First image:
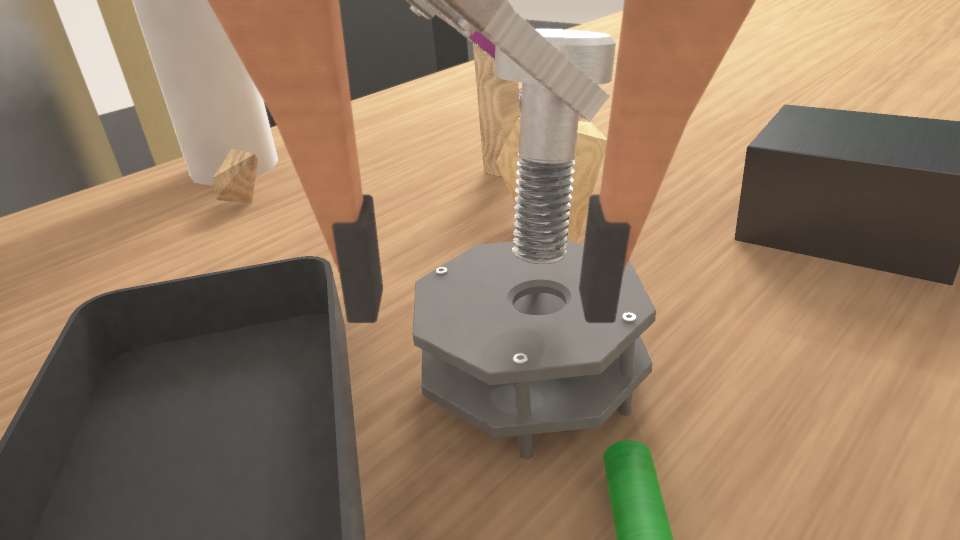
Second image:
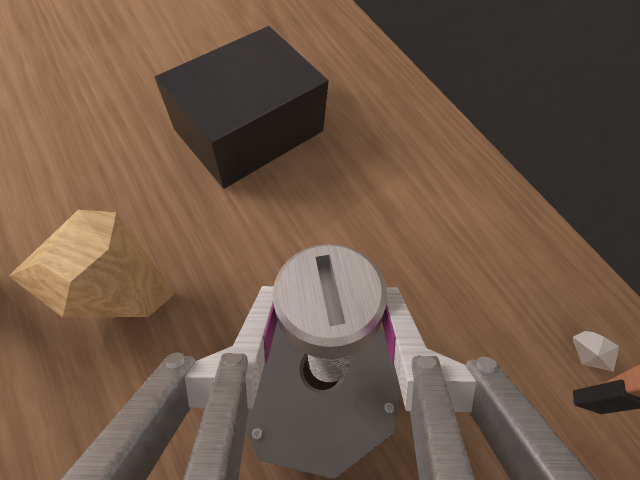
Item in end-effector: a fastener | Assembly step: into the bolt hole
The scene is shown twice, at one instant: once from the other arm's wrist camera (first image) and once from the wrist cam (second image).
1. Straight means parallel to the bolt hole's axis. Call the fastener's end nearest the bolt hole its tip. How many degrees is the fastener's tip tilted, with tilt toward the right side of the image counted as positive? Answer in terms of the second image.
5°

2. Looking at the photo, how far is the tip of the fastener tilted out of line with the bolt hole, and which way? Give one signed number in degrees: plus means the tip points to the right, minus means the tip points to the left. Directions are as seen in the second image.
5°

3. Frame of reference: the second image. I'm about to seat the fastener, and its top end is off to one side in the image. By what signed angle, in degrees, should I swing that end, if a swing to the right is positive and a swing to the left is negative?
5°

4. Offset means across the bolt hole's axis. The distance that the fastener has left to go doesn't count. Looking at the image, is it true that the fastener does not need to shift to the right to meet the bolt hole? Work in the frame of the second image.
Yes

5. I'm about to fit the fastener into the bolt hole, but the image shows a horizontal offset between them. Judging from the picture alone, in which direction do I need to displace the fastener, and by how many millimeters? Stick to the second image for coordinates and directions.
Left, 1.8 mm.

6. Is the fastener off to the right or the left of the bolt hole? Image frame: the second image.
It's off to the right.

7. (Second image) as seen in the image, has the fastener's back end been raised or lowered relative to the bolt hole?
it's been raised.

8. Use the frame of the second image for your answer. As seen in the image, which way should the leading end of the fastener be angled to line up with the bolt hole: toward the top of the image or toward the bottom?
top

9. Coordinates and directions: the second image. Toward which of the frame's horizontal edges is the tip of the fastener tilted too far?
Toward the bottom edge
